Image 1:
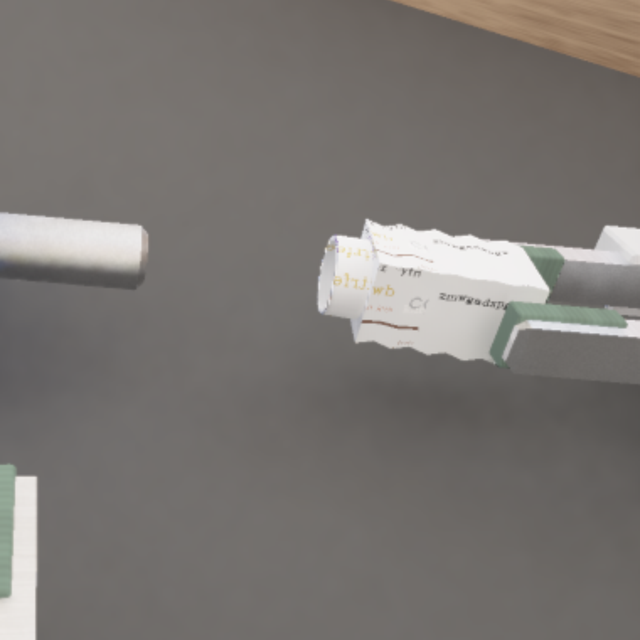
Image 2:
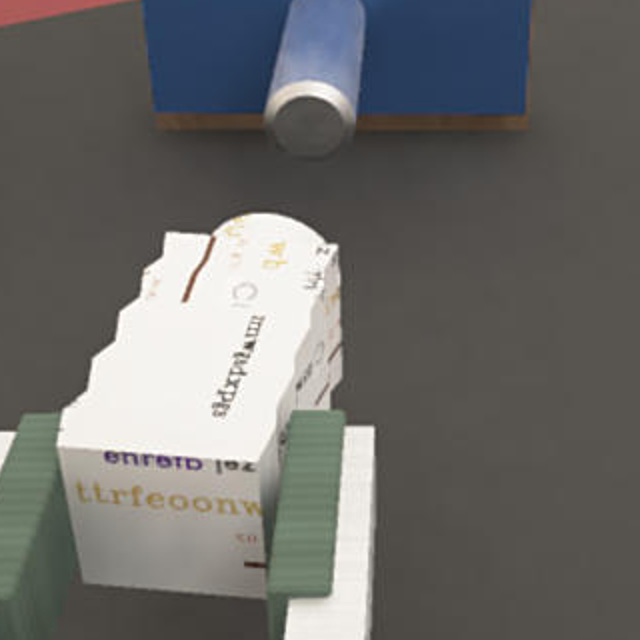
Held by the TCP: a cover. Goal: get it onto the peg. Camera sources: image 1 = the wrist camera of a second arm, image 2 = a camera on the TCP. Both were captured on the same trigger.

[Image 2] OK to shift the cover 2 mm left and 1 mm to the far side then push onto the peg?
No. That move goes the wrong way. Tilt the cover's tail end 8° right, pivoting on its leading end. Shift the cover 2 mm right and 1 mm to the far side. Then slide it straight on.
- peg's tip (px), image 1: [144, 258]
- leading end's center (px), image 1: [327, 274]
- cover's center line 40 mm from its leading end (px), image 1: [476, 298]
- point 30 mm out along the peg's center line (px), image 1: [253, 268]
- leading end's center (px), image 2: [271, 271]
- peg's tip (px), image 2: [309, 126]
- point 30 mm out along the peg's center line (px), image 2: [295, 209]
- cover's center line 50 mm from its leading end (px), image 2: [170, 514]
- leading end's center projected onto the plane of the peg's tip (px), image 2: [299, 121]
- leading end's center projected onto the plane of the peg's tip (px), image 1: [145, 258]

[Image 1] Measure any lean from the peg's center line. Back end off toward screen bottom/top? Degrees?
Toward screen bottom, 4°

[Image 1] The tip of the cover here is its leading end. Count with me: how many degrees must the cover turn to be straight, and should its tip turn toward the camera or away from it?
7 degrees, toward the camera.

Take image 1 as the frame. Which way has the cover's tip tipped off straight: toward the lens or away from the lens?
Away from the lens, by 7°.

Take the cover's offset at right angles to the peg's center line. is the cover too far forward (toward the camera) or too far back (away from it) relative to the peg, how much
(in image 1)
too far forward, 2 mm

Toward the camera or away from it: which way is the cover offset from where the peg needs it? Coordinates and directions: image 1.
Toward
